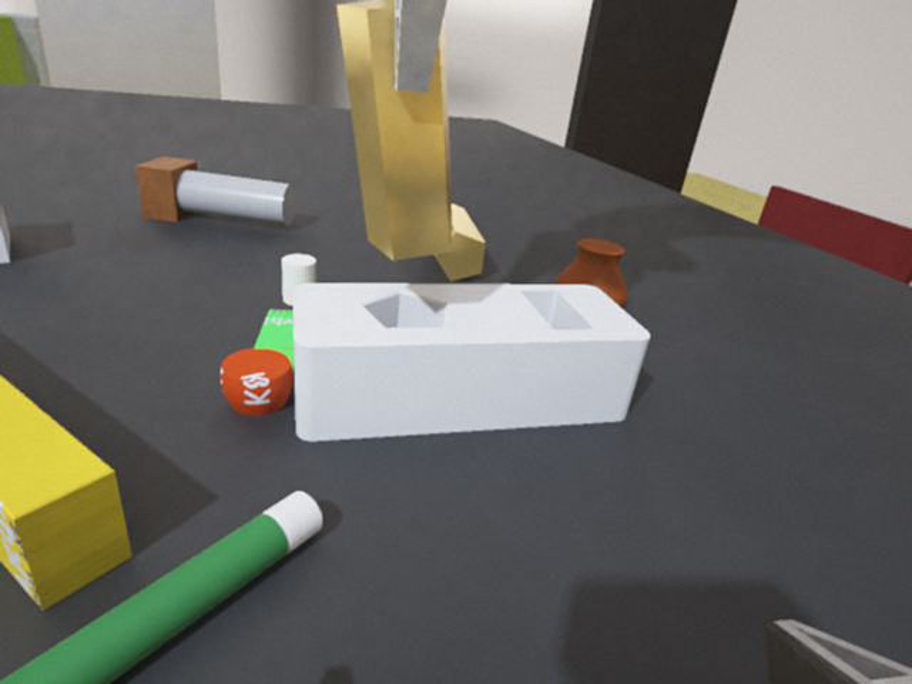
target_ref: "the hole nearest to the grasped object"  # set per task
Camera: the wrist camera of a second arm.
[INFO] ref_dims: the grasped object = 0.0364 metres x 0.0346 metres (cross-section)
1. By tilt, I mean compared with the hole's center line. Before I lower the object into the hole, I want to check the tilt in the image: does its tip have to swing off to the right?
No
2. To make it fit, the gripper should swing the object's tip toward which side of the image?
Left
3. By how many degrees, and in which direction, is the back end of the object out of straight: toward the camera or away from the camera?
6°, toward the camera
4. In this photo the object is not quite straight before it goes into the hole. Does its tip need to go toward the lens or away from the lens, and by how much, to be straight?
Toward the lens, 6°
